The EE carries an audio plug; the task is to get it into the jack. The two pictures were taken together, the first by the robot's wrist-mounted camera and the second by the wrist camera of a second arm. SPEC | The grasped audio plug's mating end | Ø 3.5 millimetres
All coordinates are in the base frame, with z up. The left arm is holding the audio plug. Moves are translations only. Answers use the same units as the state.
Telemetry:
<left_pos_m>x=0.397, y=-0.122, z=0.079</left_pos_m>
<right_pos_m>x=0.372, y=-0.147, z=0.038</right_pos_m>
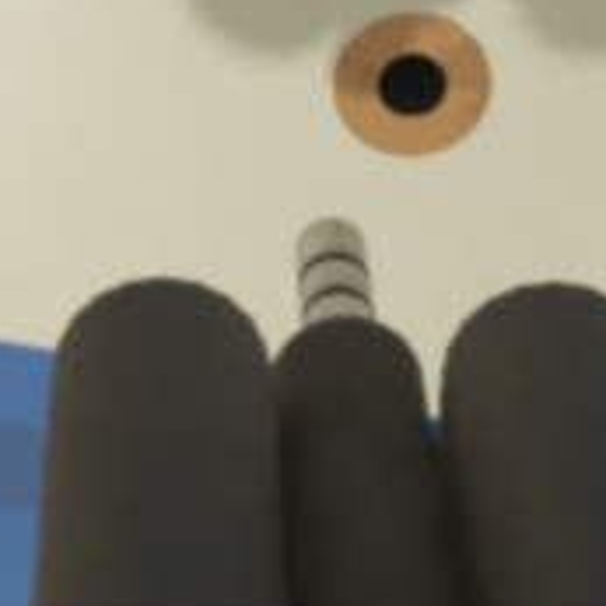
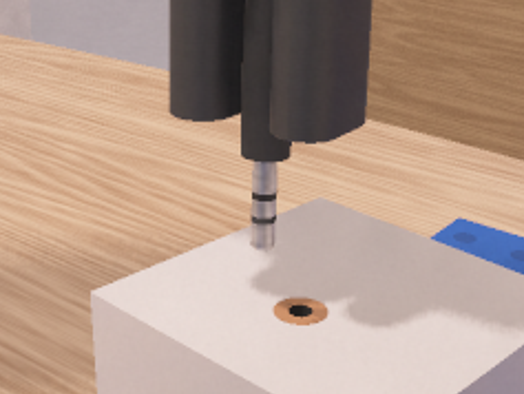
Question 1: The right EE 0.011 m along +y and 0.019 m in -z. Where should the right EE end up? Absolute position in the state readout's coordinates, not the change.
x=0.372, y=-0.136, z=0.019
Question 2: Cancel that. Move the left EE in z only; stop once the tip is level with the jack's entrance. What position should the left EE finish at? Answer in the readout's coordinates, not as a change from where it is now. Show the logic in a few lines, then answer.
Now at x=0.397, y=-0.122, z=0.079
Move by x=0.000, y=0.000, z=-0.010
x: 0.397 + 0.000 = 0.397
y: -0.122 + 0.000 = -0.122
z: 0.079 - 0.010 = 0.069
Final answer: x=0.397, y=-0.122, z=0.069
